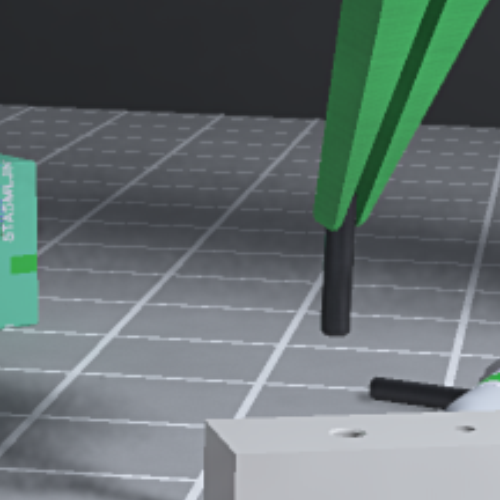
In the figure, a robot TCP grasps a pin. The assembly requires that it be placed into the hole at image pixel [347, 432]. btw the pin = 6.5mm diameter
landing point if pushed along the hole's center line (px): (331, 421)
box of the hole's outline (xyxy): [332, 428, 363, 436]

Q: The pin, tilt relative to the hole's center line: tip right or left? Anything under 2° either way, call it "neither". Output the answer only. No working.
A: neither

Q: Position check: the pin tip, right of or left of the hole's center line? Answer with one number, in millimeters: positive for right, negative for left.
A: -4

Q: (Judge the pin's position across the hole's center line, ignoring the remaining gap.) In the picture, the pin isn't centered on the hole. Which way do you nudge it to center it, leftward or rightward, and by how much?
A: Rightward, 4 mm

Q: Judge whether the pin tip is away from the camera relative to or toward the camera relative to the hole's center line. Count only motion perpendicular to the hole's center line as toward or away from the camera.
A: away

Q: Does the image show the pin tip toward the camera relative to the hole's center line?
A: no
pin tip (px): (335, 334)
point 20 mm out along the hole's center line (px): (351, 340)
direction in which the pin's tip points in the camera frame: [-0.05, 0.93, 0.37]
